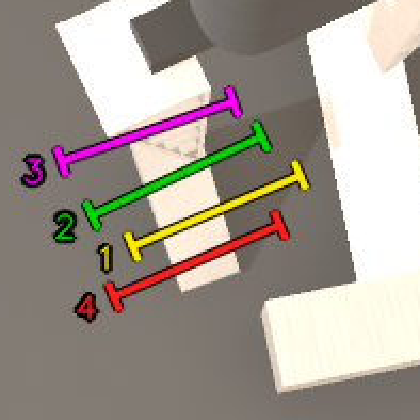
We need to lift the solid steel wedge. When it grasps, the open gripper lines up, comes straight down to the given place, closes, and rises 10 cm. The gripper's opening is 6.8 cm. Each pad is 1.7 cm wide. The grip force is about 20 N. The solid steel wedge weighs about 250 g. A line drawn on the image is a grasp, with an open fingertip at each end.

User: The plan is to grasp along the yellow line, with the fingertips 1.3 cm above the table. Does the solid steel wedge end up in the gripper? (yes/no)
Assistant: yes
